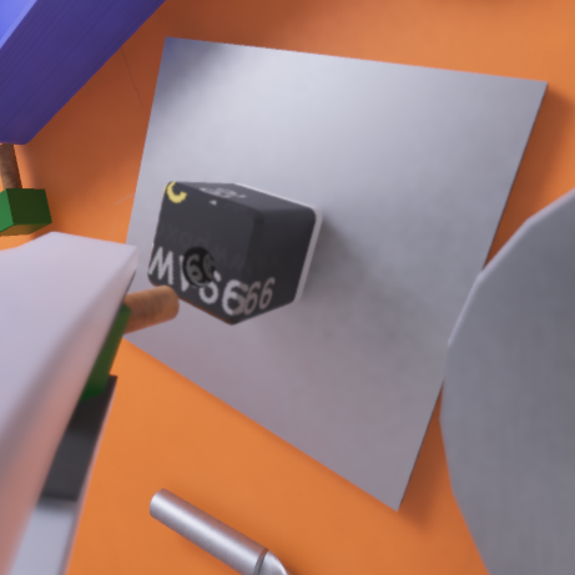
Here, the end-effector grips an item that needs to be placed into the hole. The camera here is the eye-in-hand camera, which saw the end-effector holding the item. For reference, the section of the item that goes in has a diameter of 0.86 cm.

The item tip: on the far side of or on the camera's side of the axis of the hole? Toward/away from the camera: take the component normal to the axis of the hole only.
Far side

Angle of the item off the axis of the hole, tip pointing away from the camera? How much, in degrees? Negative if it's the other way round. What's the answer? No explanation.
0

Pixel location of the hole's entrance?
[197, 267]

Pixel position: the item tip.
[165, 303]

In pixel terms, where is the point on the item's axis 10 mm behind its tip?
[137, 310]

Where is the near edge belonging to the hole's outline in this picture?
[214, 263]

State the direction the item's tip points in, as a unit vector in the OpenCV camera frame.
[0.59, -0.03, 0.81]

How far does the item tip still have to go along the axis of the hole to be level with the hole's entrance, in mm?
10.0 mm

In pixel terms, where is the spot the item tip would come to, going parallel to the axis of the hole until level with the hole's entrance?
[191, 296]
